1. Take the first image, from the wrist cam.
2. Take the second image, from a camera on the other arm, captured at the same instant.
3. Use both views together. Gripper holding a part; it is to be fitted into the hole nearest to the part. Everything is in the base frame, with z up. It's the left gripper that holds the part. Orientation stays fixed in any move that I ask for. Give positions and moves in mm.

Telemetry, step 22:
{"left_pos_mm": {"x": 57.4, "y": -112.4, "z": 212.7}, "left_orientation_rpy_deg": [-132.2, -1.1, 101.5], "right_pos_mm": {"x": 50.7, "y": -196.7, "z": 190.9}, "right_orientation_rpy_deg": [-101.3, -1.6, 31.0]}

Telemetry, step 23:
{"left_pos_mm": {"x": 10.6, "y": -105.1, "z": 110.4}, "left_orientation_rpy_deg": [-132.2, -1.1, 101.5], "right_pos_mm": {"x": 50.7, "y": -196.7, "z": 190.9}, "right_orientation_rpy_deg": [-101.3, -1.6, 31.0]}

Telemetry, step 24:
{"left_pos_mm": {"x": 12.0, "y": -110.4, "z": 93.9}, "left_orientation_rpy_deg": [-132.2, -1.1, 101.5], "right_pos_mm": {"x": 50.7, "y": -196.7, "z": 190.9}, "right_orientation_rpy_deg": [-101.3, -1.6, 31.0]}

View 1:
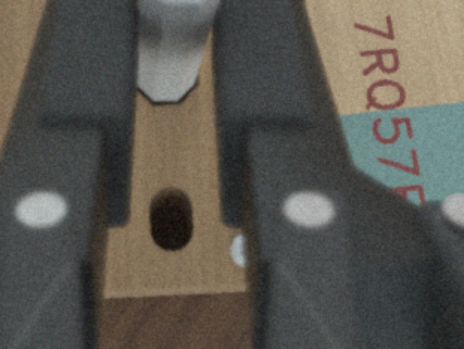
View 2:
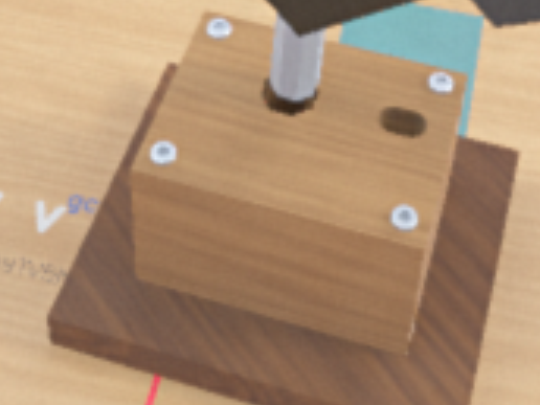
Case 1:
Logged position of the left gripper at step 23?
{"x": 10.6, "y": -105.1, "z": 110.4}
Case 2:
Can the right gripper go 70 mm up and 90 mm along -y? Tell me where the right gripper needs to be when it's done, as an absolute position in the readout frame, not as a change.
{"x": 50.7, "y": -286.7, "z": 260.9}
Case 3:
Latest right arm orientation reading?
[-101.3, -1.6, 31.0]
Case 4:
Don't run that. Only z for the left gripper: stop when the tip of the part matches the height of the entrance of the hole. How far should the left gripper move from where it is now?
{"x": 0.0, "y": 0.0, "z": -4.3}
